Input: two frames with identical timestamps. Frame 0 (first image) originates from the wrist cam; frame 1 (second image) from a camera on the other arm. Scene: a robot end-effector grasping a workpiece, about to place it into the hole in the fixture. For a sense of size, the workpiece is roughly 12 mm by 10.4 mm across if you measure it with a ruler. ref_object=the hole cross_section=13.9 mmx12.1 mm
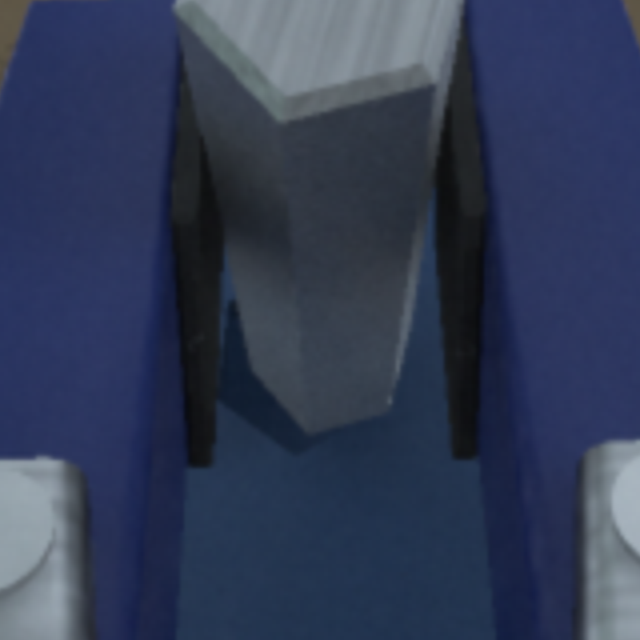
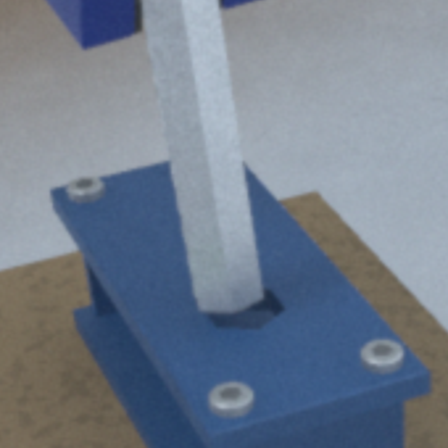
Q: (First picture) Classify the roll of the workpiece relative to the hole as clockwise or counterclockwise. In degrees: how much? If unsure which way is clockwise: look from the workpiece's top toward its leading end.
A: 12° clockwise

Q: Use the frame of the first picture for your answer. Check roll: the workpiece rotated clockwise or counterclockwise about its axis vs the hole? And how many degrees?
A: 12° clockwise

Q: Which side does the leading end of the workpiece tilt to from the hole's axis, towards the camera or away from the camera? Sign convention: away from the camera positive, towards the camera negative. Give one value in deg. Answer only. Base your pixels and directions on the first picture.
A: 6

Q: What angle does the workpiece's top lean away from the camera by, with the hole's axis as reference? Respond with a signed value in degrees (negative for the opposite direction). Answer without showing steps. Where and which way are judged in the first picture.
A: -6

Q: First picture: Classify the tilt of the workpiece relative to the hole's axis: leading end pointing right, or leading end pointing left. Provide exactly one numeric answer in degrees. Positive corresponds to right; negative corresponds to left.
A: -1

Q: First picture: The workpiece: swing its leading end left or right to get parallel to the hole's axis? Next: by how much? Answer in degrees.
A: 1° right

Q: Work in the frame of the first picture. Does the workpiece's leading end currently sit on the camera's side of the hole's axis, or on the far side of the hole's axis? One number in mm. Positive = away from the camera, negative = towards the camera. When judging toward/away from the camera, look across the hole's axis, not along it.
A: -1
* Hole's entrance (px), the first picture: (302, 354)
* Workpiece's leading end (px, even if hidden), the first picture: (331, 349)
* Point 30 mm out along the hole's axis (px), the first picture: (281, 212)
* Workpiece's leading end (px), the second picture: (229, 299)
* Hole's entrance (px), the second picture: (243, 308)
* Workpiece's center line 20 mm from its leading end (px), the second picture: (208, 178)
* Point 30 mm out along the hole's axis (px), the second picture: (227, 127)
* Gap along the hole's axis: 2 mm
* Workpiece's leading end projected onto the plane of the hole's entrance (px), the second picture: (230, 311)
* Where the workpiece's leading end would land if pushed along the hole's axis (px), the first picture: (332, 358)
